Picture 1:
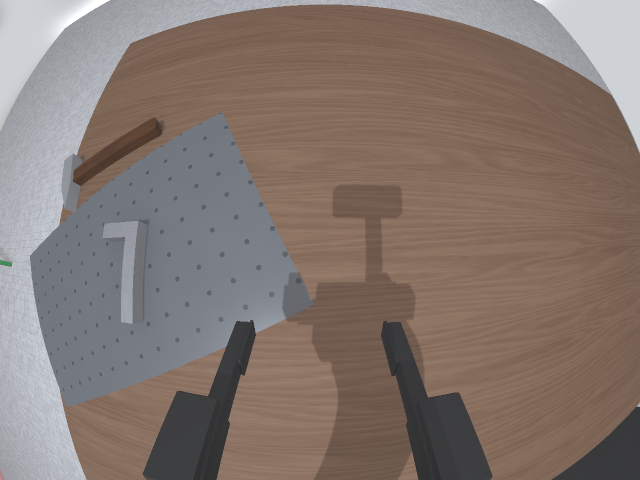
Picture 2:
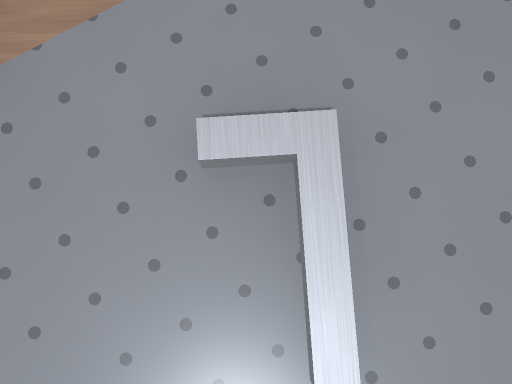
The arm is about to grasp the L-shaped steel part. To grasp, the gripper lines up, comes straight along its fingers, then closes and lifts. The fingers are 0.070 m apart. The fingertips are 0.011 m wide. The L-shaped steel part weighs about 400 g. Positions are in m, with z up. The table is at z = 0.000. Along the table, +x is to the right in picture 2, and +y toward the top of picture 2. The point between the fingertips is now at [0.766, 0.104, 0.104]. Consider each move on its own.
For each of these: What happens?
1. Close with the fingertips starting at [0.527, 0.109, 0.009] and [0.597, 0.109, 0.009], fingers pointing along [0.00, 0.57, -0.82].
It's held firmly, and lifts cleanly.
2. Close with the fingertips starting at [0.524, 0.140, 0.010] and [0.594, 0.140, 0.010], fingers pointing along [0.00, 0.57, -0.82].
It's held firmly, and lifts cleanly.
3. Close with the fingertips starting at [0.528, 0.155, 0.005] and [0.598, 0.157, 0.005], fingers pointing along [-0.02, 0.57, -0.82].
It's held firmly, and lifts cleanly.
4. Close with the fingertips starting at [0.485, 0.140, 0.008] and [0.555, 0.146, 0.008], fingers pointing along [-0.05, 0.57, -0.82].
A finger hits the L-shaped steel part on the way in.
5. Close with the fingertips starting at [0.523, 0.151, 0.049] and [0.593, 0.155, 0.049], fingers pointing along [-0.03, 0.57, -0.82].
The fingers miss it, and close on air.
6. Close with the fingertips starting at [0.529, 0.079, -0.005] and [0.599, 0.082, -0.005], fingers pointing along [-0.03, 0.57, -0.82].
A finger hits the table on the way in.
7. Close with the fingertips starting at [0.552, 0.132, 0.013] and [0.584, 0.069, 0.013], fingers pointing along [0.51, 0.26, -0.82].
A finger hits the L-shaped steel part on the way in.
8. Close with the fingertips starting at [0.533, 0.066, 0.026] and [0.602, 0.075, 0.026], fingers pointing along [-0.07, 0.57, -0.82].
The fingers miss it, and close on air.
